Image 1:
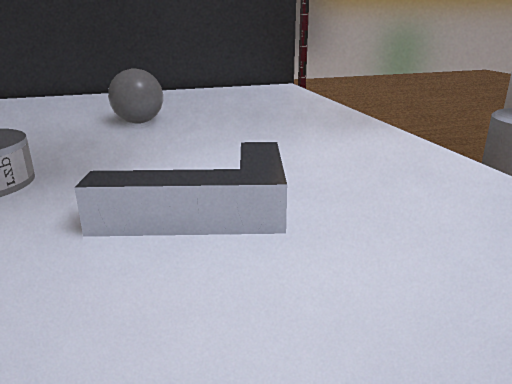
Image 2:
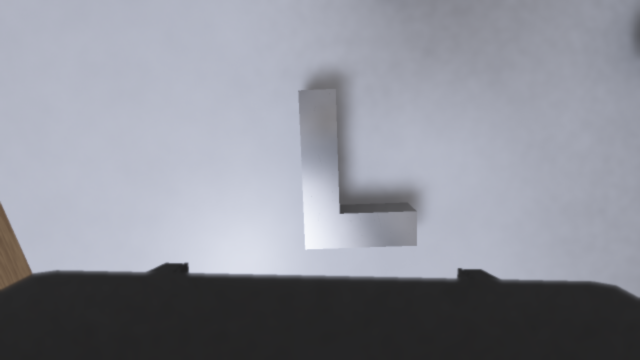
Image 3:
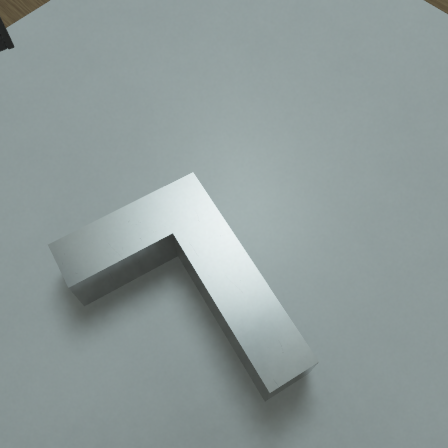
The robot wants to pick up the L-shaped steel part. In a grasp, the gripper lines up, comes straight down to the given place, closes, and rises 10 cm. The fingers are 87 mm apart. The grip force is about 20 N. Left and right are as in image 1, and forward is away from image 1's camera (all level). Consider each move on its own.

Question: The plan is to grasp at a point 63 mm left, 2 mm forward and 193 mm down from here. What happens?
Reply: It swings in the fingers, since they grip too far from its center of mass.

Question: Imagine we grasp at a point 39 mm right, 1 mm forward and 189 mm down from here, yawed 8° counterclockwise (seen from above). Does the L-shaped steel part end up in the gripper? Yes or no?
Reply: No

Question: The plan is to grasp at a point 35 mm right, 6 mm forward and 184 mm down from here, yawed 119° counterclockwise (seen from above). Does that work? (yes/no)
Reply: no

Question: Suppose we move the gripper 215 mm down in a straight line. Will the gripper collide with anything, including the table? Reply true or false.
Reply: true

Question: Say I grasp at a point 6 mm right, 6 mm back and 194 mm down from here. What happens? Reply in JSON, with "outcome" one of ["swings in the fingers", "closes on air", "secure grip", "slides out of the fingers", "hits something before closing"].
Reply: {"outcome": "secure grip"}

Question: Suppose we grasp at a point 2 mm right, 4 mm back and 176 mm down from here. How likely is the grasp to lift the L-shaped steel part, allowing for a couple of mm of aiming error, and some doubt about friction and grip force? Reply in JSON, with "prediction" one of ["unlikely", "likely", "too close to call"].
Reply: {"prediction": "too close to call"}

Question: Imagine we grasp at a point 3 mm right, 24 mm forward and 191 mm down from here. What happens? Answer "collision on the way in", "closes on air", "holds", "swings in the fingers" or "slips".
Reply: holds
